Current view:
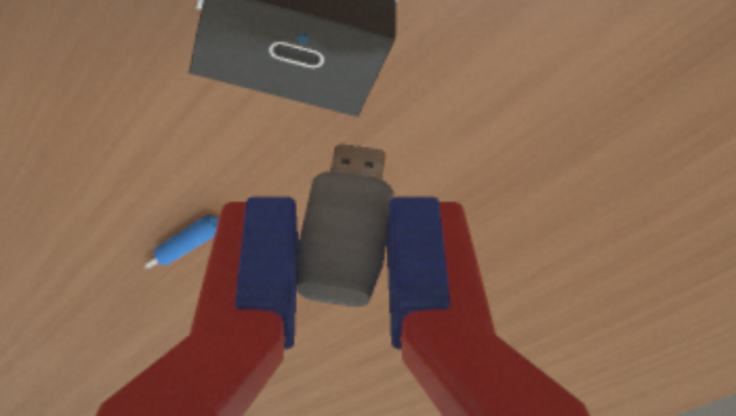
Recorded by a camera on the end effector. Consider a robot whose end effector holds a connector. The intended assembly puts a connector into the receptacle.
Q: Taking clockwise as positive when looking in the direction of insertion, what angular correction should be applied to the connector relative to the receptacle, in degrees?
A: 17°
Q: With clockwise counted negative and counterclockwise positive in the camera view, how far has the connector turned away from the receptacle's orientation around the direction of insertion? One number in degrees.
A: +17°
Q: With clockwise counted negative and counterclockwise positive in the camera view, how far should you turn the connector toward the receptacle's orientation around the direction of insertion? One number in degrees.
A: -17°
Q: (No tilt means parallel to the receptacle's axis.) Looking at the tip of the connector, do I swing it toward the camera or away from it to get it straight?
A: Away
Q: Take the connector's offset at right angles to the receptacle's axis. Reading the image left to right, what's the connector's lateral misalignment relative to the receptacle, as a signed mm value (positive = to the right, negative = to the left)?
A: +12.6 mm
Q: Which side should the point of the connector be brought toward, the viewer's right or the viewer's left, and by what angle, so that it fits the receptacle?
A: The viewer's left, 5°
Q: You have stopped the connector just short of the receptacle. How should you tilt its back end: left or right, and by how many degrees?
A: Right, 5°
